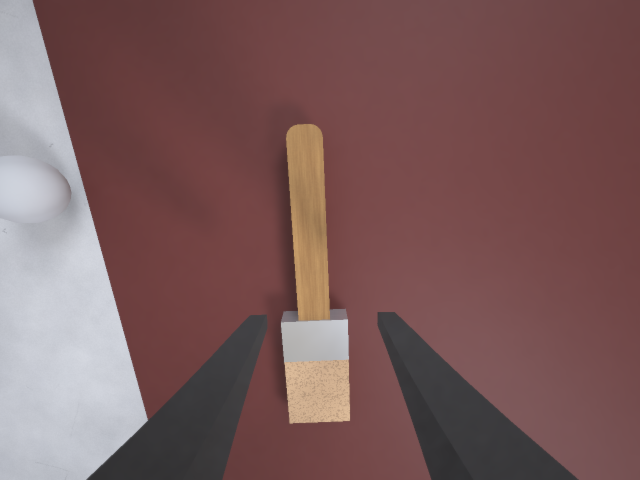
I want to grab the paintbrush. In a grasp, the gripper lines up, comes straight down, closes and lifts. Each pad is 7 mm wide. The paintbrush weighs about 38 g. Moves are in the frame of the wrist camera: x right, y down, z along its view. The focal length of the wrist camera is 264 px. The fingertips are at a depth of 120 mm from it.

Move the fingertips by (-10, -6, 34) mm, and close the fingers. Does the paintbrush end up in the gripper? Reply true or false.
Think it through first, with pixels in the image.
Open fingertips: (262, 292) and (347, 290)
Their height above the table: 6 mm
Way in: clear.
The fingers overlap it by 6 mm from their tips.
Width at the pads: 17 mm
Once gripped, the pads press on it head-on.
Weight: about 38 g
Center of mass: (314, 311), 13 mm horizontally from the middle of where it's gripped
The pads can hold that.
Answer: true

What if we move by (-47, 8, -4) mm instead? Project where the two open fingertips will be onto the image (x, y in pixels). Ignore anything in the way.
(158, 341) and (271, 339)
